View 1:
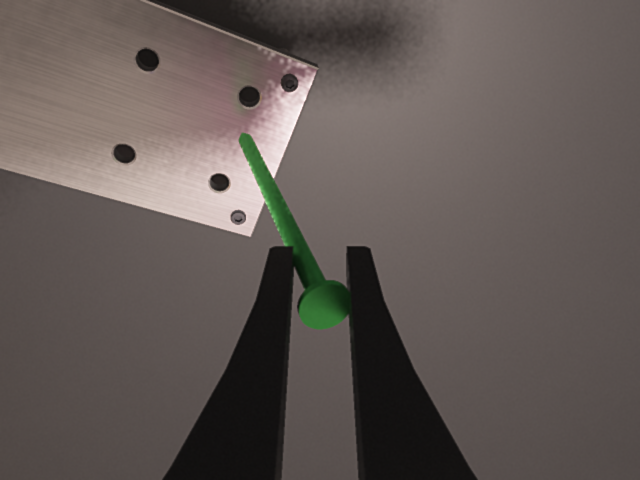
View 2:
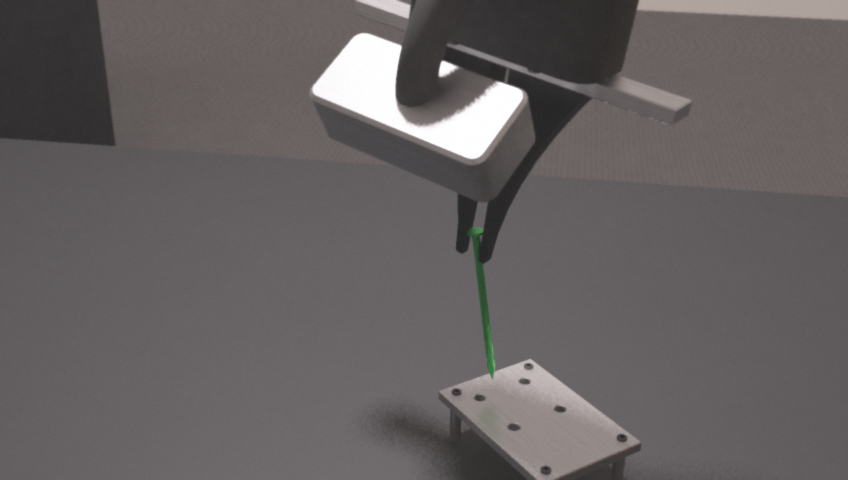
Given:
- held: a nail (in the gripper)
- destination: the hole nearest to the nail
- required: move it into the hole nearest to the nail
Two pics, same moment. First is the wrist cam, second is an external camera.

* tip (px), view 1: [242, 133]
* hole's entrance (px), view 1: [249, 97]
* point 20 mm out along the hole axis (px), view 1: [251, 127]
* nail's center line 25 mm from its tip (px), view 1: [262, 175]
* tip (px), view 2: [492, 378]
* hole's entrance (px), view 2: [479, 397]
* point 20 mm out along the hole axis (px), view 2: [481, 357]
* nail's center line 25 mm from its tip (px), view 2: [486, 326]
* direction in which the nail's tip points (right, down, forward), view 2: [0.13, 0.92, 0.38]
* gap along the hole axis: 6.9 mm
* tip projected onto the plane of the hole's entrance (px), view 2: [491, 392]
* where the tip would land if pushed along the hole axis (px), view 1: [242, 122]
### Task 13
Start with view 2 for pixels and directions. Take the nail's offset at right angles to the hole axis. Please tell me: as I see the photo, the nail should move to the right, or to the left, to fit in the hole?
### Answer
To the left
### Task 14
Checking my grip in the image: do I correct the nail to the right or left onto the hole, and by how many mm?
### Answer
Left, 5.1 mm
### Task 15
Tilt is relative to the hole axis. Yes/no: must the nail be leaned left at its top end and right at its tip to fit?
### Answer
no
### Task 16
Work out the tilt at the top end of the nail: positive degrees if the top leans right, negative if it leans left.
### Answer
-8°
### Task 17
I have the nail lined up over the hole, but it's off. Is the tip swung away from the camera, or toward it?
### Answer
Toward the camera.
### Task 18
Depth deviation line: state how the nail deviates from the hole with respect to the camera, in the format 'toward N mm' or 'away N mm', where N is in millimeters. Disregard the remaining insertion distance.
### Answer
away 4.3 mm
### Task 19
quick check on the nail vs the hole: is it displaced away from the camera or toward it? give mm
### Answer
away from the camera, 4.3 mm
